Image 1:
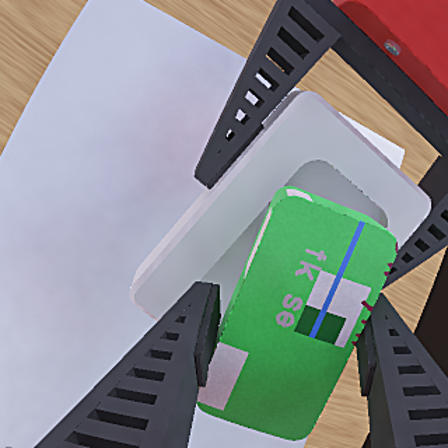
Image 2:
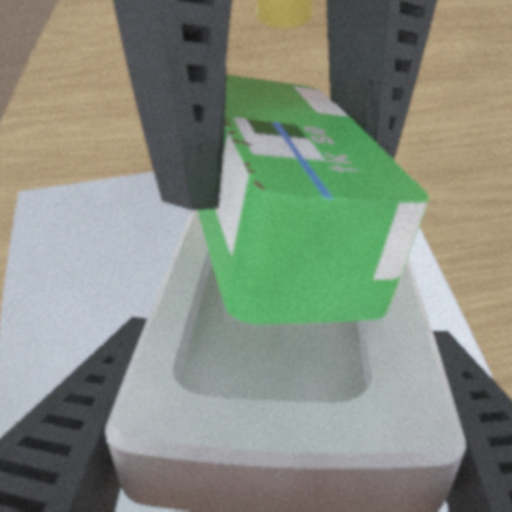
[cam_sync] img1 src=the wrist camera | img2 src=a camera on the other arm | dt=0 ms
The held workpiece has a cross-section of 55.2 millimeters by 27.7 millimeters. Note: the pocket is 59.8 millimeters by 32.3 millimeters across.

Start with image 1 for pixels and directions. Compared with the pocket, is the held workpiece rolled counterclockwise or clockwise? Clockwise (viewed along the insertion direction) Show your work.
Across its leading end, its midline runs from (238, 279) to (338, 316)
Matched to the pocket, that would run from (247, 265) to (329, 329)
So it's rolled about 18° counterclockwise
So: Counterclockwise
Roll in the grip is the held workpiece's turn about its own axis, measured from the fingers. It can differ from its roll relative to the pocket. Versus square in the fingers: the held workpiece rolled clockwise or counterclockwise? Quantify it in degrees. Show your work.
Across its leading end, its midline runs from (238, 279) to (338, 316)
Square in the fingers, that would run from (235, 295) to (343, 300)
So it's rolled about 19° clockwise
So: Clockwise, 19°
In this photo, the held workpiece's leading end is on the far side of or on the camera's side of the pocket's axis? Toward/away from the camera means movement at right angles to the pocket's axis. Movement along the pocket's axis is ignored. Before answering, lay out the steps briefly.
Image 1: leading end at (289, 298), pocket at (286, 267)
Image 2: leading end at (271, 230), pocket at (277, 291)
Let g be the gap along the axis, d the offset away from image 1's camera, and s the offset to the right in image 1
s ≈ -2.4 mm
In image 1 it looks 7.8 mm out along the axis: 0.41 g + 0.91 d + 0.02 s = 7.8
In image 2 it looks 11.9 mm out along the axis: 0.82 g + 0.29 d - 0.5 s = 11.9
Solving: g = 11.9 mm, d = 3.3 mm
So: Far side
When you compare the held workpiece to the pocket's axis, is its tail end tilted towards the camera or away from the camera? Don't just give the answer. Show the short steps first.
If it were straight, the held workpiece would be seen about 28° from end-on
It's seen about 19° from end-on
Its tail end leans 28 - 19 = 9° towards the camera, so its leading end points away from the camera
So: Towards
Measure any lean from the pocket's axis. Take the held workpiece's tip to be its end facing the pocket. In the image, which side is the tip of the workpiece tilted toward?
Right
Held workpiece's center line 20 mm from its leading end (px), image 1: (293, 327)
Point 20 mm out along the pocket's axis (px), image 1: (300, 298)
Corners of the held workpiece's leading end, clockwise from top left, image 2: (184, 162), (296, 172), (396, 319), (230, 325)
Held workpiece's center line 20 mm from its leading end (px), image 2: (294, 134)
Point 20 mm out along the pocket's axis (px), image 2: (280, 201)
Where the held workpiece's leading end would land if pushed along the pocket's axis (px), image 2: (270, 281)
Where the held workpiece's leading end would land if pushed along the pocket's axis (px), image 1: (282, 280)
